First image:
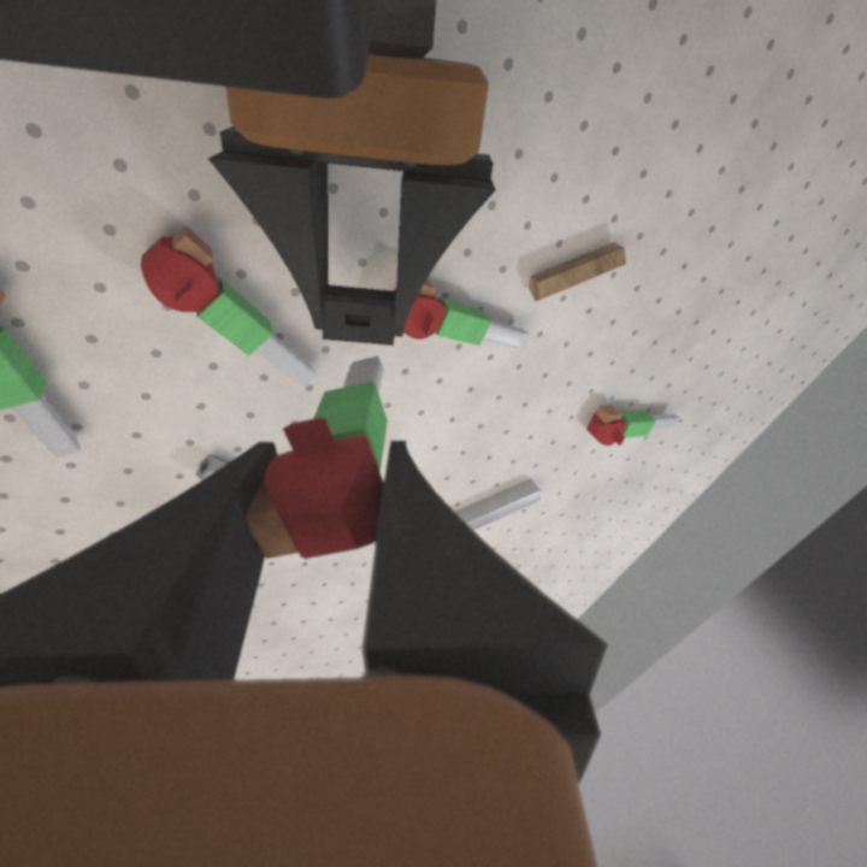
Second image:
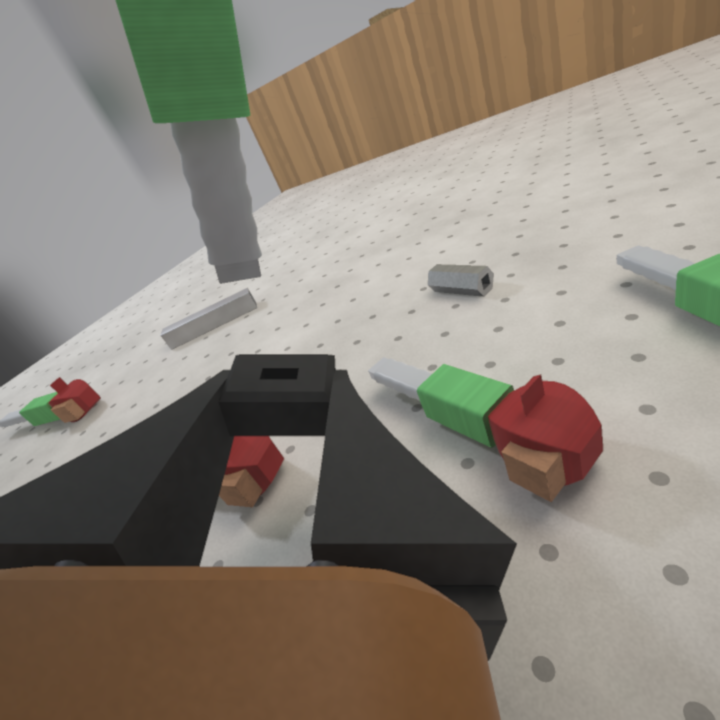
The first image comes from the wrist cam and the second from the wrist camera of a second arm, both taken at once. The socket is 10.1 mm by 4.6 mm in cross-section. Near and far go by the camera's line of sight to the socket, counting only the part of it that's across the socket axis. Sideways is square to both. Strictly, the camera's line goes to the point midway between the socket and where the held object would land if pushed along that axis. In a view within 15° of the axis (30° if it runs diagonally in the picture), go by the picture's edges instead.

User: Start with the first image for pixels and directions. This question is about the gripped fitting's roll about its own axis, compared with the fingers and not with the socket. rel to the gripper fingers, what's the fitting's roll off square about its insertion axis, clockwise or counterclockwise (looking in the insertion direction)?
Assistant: counterclockwise
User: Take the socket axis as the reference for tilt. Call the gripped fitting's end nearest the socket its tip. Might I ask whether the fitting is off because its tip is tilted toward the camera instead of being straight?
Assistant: No
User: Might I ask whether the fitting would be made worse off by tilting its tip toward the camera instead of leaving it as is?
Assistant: No
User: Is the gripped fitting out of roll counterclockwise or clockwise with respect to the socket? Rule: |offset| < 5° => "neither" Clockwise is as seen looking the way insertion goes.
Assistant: counterclockwise
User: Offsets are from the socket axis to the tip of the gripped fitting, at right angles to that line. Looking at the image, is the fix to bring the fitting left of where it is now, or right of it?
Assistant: The fix is to bring it left.
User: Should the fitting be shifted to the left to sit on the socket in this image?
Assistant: Yes
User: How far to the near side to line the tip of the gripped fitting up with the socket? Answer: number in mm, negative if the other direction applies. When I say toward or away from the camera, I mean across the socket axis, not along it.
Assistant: 4.3
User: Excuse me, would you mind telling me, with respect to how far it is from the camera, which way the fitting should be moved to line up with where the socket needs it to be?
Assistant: Nearer the camera
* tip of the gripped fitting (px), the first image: (367, 363)
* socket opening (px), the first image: (357, 320)
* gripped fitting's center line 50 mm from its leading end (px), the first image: (348, 435)
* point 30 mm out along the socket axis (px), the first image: (346, 349)
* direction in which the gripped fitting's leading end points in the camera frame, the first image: [-0.01, -0.51, 0.86]
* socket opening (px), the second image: (279, 373)
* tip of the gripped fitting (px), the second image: (239, 276)
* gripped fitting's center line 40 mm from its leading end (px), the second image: (192, 74)
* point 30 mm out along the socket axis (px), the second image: (261, 275)
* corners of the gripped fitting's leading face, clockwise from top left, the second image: (219, 275), (258, 268), (260, 277), (220, 284)
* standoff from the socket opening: 26.2 mm
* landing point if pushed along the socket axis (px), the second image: (257, 358)
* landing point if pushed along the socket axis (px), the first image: (374, 337)
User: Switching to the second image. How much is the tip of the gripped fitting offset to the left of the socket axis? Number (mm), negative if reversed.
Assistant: 4.9
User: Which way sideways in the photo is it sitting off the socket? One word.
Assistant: left
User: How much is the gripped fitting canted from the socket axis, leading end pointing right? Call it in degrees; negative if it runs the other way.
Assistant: 1
